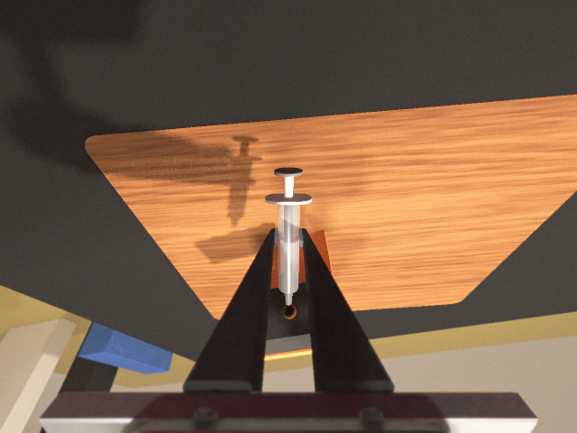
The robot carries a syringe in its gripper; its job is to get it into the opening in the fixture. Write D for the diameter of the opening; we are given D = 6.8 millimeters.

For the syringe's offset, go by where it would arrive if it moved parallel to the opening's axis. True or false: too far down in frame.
False
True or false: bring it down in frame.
True
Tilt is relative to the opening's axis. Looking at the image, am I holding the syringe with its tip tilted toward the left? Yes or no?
Yes
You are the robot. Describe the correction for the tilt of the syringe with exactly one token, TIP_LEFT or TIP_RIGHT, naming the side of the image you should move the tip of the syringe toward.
TIP_RIGHT
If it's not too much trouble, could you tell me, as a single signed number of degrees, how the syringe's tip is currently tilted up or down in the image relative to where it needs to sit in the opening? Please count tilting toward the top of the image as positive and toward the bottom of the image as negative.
-24.5°
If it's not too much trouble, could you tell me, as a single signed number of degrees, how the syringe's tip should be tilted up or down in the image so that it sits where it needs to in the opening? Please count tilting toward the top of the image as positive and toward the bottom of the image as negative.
+24.5°
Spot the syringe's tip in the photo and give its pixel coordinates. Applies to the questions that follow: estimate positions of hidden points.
[288, 302]
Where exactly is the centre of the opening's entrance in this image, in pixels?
[288, 310]
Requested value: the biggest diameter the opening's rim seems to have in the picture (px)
10 px
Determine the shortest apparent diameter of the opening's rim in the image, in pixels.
9 px
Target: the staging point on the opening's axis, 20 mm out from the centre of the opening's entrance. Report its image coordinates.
[278, 298]
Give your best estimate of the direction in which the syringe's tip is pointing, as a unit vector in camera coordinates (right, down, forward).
[0.00, 0.91, 0.41]
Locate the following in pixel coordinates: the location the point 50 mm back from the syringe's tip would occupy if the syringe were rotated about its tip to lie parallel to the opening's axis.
[258, 266]
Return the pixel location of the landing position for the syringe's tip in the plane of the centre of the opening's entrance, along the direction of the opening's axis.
[290, 305]
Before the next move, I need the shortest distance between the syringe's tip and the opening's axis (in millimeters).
3.6 mm
